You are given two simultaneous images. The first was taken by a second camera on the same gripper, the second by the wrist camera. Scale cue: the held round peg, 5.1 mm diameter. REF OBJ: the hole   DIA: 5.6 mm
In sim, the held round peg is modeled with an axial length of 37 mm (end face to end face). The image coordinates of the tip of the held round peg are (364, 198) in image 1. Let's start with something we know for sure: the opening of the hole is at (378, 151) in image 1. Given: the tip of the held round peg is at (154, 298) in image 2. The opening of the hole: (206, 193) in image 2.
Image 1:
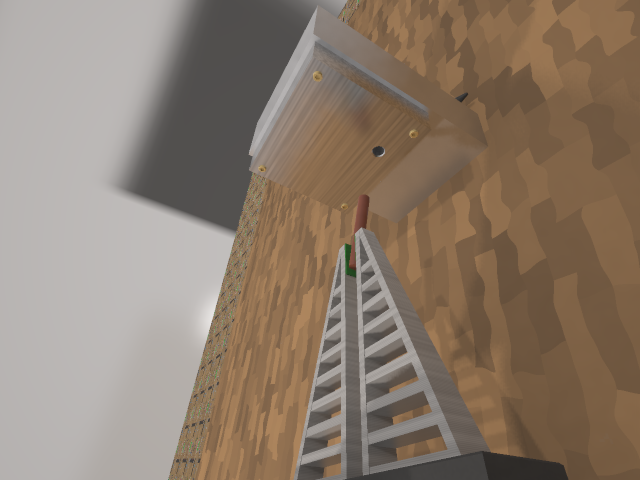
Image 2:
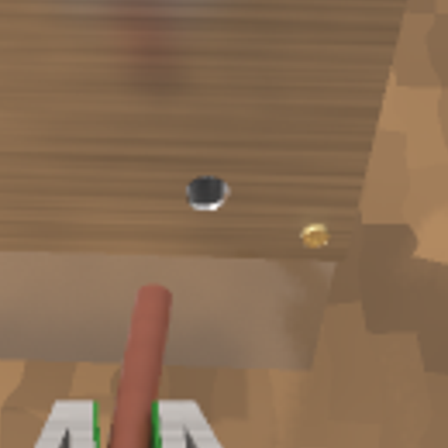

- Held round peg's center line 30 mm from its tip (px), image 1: (356, 253)
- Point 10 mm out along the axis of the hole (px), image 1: (379, 165)
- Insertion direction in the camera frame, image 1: [0.05, -0.80, 0.59]
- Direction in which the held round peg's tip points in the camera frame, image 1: [0.15, -0.84, 0.52]
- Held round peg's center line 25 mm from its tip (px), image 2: (130, 431)
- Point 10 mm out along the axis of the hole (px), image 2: (208, 237)
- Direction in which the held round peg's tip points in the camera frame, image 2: [0.18, -0.72, 0.66]
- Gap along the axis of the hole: 26.3 mm
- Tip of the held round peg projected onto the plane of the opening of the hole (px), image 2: (153, 176)
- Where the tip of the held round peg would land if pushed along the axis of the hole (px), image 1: (363, 160)
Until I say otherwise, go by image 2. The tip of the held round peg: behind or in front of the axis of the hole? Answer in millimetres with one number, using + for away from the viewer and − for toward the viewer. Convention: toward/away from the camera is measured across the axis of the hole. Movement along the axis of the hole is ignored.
-3.7
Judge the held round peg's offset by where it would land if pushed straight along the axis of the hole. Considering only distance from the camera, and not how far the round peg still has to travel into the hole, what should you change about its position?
Move it farther from the camera
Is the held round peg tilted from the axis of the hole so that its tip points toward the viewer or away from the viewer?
Away
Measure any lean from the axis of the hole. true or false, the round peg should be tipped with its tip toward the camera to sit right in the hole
true
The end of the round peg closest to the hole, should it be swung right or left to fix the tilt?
It should be swung left.
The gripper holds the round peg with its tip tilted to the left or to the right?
The tip is tilted to the right.
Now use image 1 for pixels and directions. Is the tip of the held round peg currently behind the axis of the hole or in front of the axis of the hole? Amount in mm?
Behind, 4.7 mm
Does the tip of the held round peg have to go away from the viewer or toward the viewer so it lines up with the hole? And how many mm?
Toward, 4.7 mm
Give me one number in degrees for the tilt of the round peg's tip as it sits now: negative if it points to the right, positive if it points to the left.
-6°
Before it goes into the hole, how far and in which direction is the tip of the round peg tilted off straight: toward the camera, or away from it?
4° toward the camera
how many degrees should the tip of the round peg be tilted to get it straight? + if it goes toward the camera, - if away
-4°
